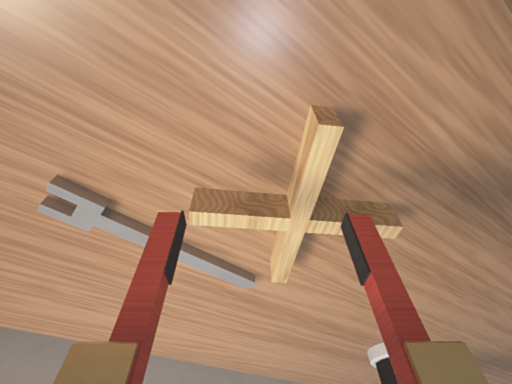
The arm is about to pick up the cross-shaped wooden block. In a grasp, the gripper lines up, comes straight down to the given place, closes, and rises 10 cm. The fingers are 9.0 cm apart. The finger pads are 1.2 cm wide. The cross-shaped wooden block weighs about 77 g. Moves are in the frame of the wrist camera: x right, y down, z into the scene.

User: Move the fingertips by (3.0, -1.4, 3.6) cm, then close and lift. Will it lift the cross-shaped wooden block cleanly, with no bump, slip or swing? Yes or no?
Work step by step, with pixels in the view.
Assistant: Open fingertips: (242, 192) and (367, 194)
Their height above the table: 2.3 cm
Way in: clear.
The fingers overlap it by 0.4 cm from their tips.
Width at the pads: 1.4 cm
Once gripped, the pads press on it head-on.
Weight: about 77 g
Center of mass: (295, 213), 3.0 cm horizontally from the middle of where it's gripped
The pads can hold that.
Answer: Yes
